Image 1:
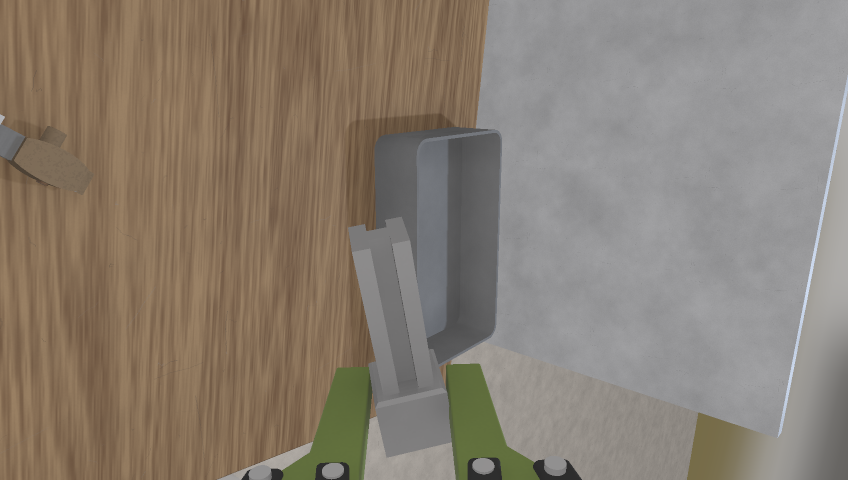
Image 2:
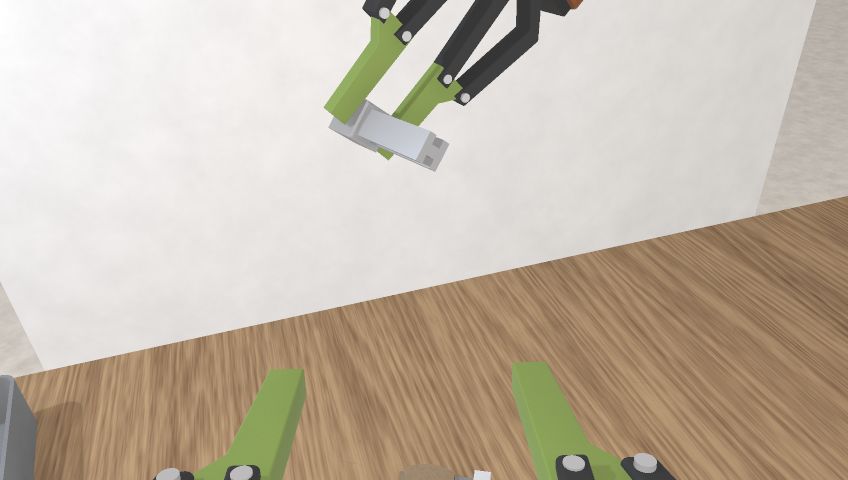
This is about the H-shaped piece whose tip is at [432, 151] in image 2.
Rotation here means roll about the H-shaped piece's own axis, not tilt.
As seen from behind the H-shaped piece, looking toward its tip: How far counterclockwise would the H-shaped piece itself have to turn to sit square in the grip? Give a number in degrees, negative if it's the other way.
8.5
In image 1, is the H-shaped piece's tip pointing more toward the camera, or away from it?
toward
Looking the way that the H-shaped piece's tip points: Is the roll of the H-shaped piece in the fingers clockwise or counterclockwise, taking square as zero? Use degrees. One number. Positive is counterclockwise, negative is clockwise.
-8.5
